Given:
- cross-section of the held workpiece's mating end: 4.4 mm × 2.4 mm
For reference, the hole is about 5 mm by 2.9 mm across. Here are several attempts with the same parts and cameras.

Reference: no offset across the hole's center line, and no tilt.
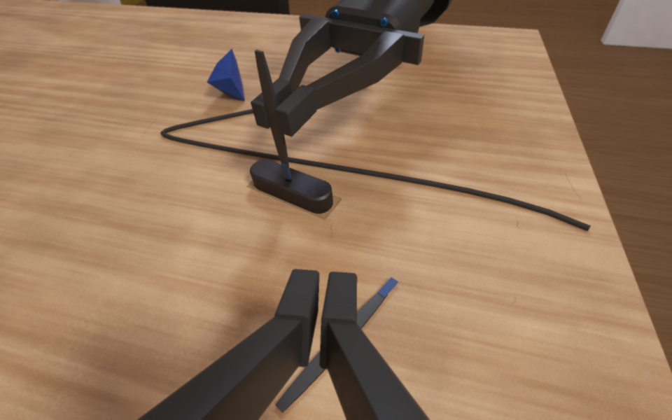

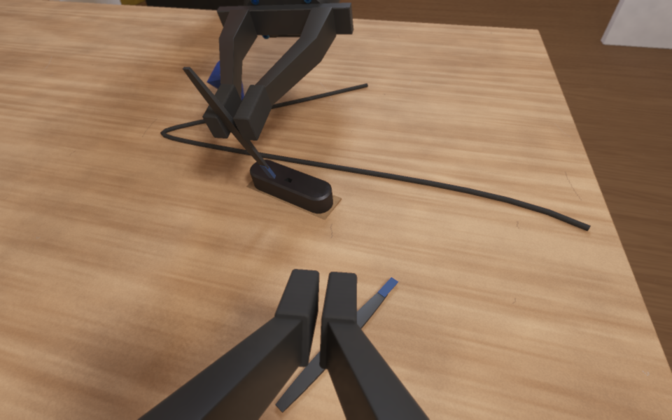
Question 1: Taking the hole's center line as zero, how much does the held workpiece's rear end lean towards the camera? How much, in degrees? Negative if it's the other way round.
3
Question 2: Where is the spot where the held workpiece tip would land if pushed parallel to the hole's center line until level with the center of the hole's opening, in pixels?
(275, 184)

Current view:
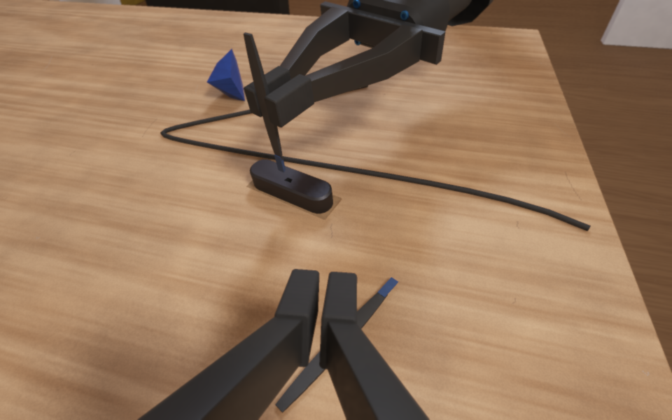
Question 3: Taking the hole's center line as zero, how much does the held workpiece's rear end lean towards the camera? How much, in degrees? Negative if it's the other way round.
0
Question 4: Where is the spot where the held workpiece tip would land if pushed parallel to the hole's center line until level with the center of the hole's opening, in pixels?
(285, 183)

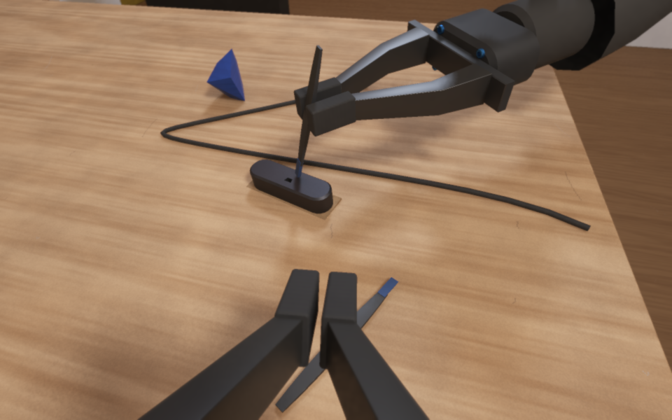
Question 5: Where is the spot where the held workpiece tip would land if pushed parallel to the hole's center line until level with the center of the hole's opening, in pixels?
(298, 176)

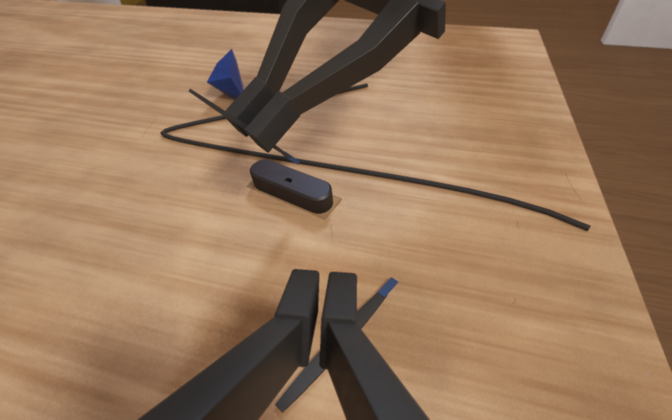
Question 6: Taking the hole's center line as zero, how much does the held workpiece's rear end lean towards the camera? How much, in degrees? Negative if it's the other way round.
18
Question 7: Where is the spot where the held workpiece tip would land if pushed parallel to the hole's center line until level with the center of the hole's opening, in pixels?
(300, 179)
